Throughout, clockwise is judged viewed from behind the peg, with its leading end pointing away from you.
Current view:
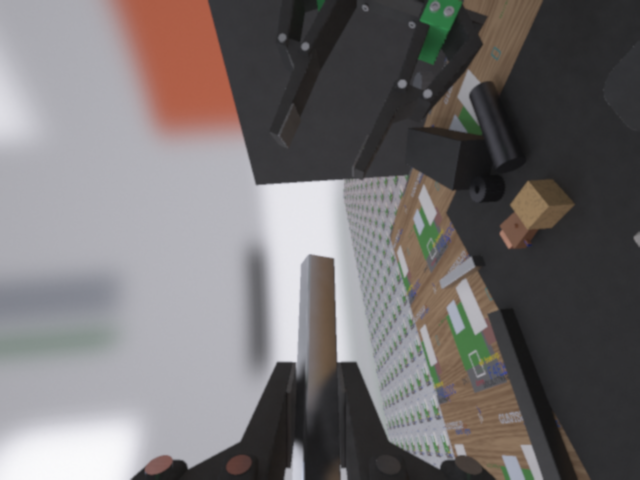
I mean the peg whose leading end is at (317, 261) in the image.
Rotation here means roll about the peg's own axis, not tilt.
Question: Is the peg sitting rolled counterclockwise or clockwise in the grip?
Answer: clockwise
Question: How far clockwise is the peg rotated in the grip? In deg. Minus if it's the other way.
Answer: +21
